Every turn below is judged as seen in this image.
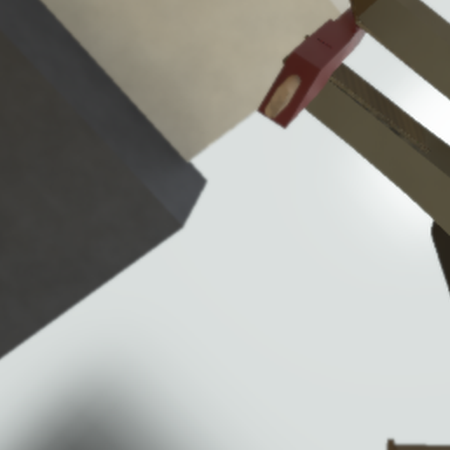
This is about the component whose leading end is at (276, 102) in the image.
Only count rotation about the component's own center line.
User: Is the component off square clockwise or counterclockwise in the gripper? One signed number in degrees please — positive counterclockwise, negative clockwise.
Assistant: 16
